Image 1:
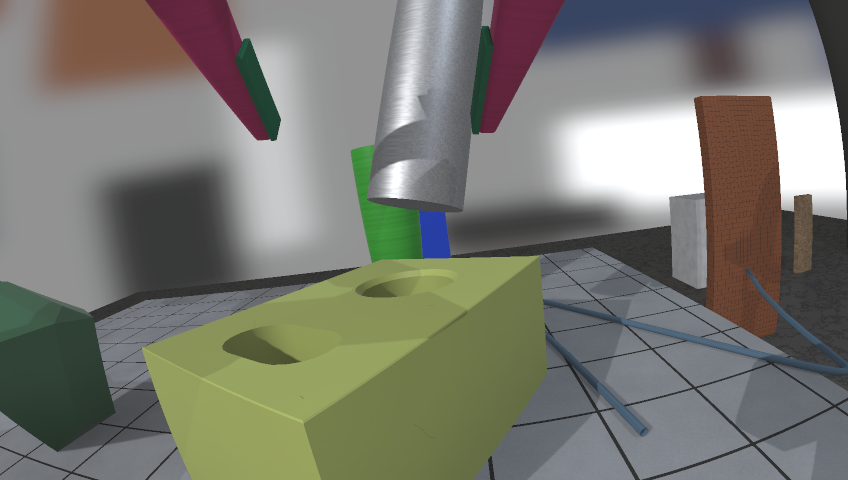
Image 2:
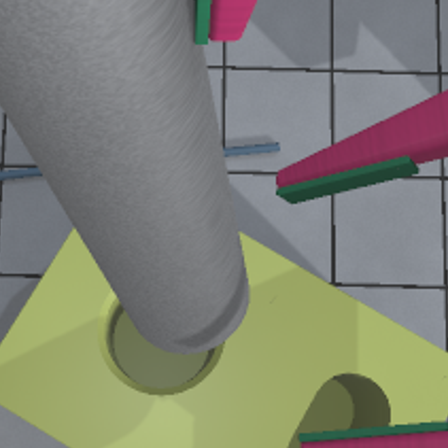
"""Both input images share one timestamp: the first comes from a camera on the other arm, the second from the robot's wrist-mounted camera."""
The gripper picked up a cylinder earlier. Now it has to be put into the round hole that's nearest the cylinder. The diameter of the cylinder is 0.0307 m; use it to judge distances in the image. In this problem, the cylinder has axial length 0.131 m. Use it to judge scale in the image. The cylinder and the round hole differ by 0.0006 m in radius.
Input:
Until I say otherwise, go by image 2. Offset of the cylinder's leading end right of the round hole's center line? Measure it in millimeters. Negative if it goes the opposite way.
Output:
+6.5
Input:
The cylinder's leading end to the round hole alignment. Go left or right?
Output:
left
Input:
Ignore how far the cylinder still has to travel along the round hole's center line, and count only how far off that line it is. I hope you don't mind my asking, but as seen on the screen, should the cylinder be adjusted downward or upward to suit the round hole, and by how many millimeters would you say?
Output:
Downward, 6.8 mm
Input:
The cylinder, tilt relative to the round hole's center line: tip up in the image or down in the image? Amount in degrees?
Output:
14° down
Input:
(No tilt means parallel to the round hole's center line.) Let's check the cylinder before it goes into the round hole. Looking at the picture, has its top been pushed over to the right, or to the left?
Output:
Left
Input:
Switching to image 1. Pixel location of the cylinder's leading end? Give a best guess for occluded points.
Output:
(415,205)
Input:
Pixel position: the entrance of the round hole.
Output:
(406,281)
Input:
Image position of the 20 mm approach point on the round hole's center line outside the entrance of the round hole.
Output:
(398,224)
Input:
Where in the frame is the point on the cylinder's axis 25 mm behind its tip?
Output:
(424,130)
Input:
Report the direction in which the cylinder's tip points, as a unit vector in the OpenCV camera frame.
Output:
[-0.12, 0.99, -0.02]
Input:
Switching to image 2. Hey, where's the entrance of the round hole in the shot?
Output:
(161,330)
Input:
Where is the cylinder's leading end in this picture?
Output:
(187,294)
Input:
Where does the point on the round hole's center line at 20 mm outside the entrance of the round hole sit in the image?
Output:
(161,324)
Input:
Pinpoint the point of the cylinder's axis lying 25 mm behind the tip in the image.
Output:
(172,254)
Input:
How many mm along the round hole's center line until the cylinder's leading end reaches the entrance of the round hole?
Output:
25.8 mm
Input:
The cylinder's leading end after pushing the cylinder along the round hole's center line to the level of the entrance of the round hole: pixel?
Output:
(184,305)
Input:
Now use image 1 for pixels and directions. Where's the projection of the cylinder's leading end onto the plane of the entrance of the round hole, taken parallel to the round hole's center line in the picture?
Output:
(426,284)
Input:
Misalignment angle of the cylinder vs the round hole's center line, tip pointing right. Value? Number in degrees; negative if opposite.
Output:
-15
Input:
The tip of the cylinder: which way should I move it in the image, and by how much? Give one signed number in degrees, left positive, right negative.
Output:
-15°
